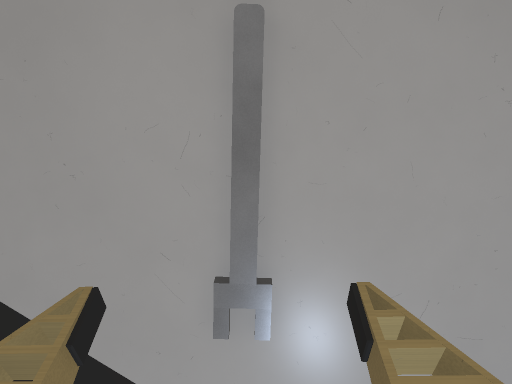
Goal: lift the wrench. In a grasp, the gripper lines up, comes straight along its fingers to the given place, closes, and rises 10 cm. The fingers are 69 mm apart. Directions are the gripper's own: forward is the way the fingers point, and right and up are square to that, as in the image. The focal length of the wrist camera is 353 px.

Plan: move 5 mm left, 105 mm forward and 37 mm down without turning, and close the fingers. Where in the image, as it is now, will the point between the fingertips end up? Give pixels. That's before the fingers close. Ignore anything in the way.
(234, 188)

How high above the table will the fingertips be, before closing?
8 mm

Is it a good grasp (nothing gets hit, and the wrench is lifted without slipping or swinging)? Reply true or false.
true

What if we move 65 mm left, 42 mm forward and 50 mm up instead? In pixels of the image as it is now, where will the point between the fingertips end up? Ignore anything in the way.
(5, 75)

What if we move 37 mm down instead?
(232, 363)

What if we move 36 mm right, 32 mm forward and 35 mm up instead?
(346, 127)
